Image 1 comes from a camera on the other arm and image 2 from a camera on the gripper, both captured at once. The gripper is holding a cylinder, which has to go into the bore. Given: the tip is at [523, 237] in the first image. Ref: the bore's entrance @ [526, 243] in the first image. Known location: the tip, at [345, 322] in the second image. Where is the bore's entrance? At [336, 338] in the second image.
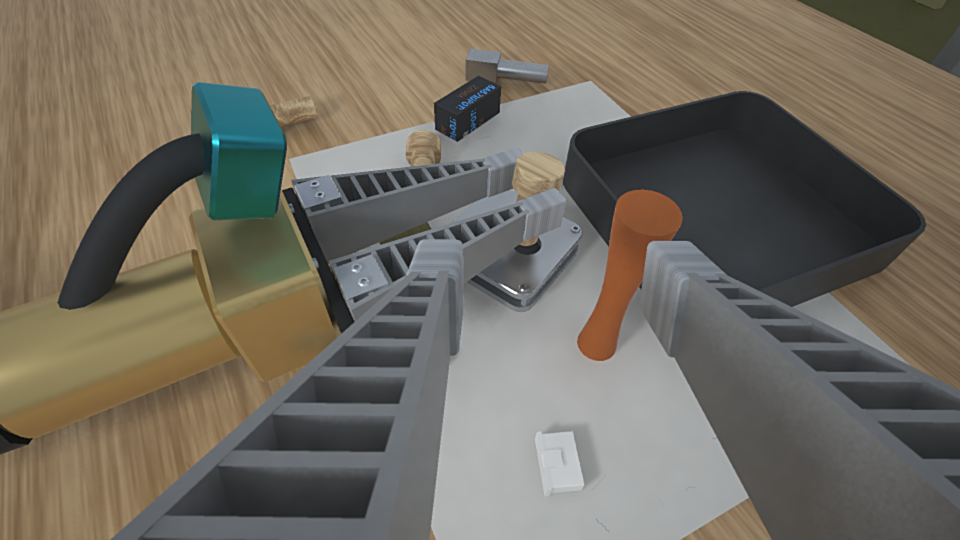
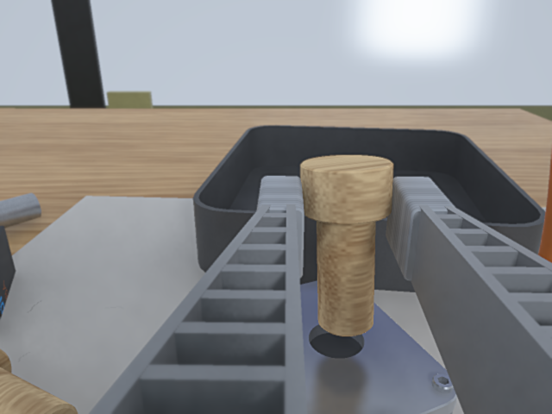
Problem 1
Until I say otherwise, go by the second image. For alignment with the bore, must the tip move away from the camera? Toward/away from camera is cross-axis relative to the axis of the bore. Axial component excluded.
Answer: Yes

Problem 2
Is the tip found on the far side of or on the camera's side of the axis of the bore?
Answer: Camera's side

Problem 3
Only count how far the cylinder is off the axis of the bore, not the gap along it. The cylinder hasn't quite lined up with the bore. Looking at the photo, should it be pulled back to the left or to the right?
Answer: It should be pulled back to the left.

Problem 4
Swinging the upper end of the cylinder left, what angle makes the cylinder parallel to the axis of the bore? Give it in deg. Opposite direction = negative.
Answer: -3

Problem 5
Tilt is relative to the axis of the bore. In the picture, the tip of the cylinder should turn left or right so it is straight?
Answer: left

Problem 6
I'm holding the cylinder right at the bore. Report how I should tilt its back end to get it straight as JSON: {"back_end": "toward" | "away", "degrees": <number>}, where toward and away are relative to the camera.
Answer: {"back_end": "toward", "degrees": 7}

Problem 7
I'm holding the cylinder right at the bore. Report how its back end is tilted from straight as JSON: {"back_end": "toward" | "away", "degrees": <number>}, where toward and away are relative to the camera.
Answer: {"back_end": "away", "degrees": 7}
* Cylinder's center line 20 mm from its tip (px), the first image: [530, 209]
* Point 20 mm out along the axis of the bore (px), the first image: [530, 219]
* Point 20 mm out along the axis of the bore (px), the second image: [339, 284]
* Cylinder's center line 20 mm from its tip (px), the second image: [345, 259]
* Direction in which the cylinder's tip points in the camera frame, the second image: [0.04, 0.96, 0.26]
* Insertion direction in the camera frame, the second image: [0.00, 0.92, 0.39]
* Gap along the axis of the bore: 9.5 mm
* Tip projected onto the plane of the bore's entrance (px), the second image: [343, 348]
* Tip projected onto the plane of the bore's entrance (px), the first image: [521, 248]
